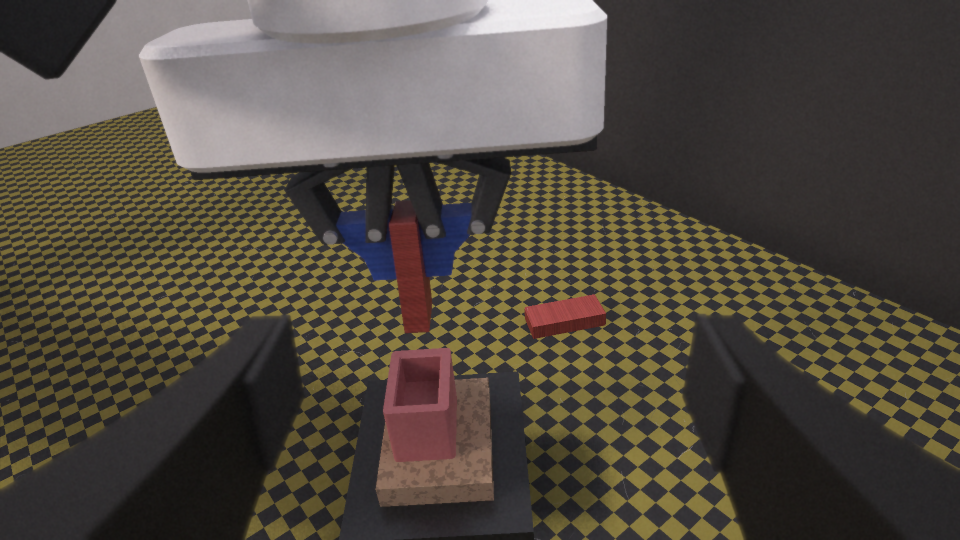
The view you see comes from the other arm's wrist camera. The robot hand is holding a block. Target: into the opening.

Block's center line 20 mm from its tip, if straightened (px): (411, 275)

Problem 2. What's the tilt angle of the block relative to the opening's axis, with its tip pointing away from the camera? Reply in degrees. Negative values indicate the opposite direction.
-5
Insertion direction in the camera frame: [0.07, 0.82, 0.57]
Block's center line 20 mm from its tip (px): (413, 272)
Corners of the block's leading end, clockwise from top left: (410, 305), (431, 304), (428, 332), (406, 333)

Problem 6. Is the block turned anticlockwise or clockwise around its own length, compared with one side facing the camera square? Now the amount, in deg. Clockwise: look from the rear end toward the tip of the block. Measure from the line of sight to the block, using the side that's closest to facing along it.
Clockwise, 8°
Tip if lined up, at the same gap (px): (407, 318)

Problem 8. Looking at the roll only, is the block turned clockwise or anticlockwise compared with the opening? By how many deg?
0°
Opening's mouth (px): (418, 379)
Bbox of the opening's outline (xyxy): [394, 355, 440, 405]
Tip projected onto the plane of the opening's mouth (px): (429, 379)

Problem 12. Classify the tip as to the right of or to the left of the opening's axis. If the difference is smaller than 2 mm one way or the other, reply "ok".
Right
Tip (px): (419, 318)

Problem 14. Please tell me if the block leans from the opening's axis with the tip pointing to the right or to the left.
Left

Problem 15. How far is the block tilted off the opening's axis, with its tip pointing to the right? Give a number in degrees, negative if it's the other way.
-2

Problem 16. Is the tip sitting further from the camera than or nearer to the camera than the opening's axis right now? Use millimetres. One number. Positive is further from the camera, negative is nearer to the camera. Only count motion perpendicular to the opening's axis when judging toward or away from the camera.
-1.4
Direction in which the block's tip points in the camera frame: [0.06, 0.86, 0.50]
